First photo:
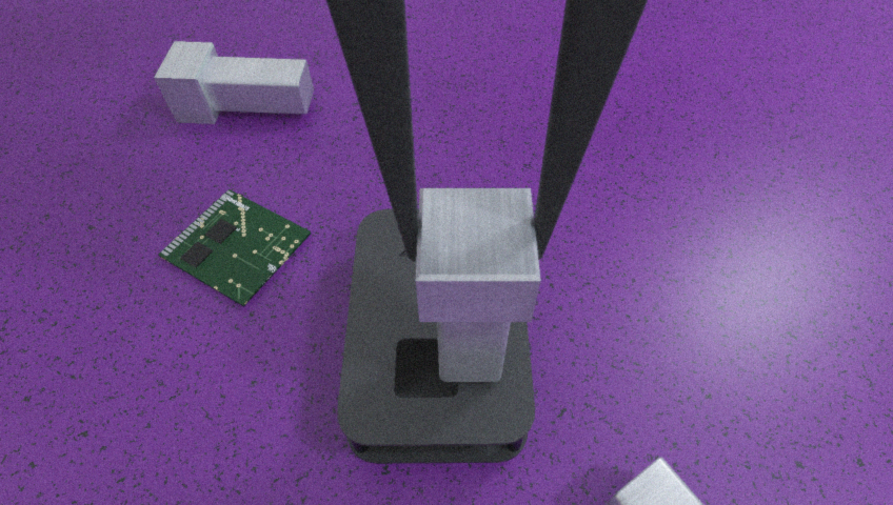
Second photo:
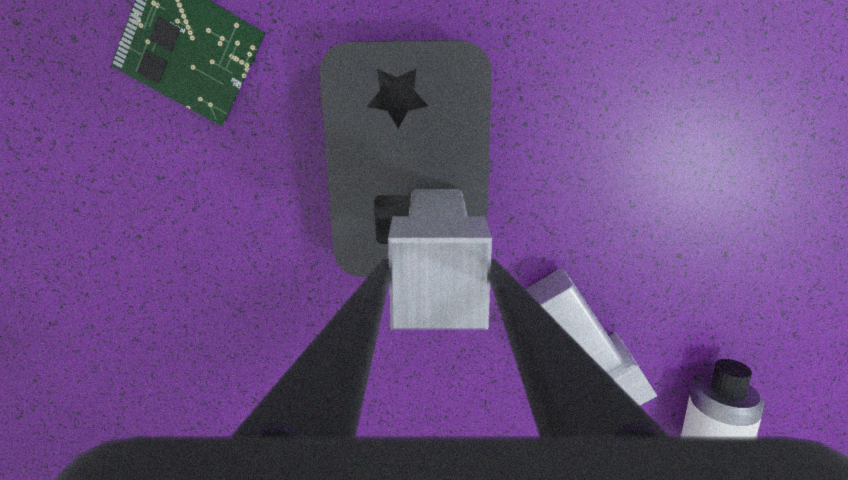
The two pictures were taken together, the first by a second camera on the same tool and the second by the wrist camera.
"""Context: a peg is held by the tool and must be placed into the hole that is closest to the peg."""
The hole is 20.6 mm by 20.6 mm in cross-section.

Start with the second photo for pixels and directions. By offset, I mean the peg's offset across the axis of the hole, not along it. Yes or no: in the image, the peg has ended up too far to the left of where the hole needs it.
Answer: No
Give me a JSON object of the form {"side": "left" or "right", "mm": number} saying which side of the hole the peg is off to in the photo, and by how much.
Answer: {"side": "right", "mm": 14}
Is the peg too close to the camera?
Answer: Yes.
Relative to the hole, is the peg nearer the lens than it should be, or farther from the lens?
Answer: Nearer
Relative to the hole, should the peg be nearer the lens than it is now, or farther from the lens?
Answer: Farther
